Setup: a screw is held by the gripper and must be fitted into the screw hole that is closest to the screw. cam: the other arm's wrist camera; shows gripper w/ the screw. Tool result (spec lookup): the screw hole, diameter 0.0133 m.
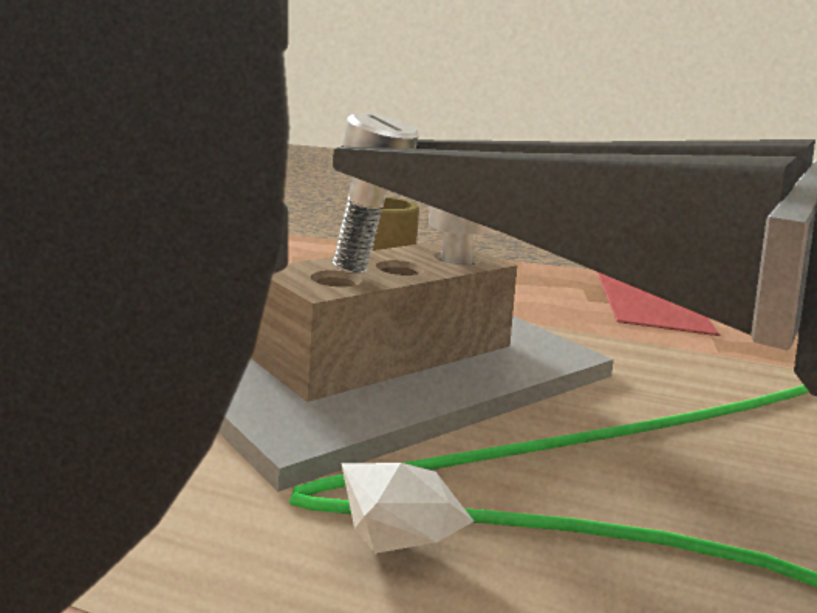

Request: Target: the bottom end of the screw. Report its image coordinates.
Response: [349, 266]
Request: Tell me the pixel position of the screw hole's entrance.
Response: [336, 278]
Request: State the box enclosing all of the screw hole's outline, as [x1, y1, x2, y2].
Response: [316, 271, 356, 285]
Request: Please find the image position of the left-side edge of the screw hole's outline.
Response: [316, 276]
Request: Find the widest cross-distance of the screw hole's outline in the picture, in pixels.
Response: 41
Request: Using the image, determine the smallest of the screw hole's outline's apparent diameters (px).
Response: 13
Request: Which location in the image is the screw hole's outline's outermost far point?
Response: [336, 272]
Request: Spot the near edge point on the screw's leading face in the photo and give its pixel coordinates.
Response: [349, 273]
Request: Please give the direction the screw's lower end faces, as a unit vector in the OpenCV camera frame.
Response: [-0.21, 0.95, 0.24]
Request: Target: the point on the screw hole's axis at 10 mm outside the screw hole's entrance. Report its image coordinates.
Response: [338, 248]
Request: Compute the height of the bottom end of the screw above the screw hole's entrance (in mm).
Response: 3.7
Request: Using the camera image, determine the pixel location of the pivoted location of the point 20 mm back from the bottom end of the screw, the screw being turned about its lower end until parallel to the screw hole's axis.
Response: [353, 207]
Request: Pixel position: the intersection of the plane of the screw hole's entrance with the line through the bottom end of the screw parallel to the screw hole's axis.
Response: [349, 277]
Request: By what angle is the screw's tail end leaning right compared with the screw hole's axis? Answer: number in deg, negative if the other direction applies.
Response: 9
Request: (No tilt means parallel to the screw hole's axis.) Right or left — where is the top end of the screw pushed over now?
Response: It is pushed over to the right.
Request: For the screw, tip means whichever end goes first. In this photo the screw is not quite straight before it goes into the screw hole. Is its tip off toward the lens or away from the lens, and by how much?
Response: Away from the lens, 7°
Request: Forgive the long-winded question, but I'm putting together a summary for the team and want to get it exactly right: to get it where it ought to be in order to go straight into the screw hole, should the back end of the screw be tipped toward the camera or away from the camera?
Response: Away
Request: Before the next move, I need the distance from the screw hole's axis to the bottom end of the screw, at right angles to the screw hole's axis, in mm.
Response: 4.7
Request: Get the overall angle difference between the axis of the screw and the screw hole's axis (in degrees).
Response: 11
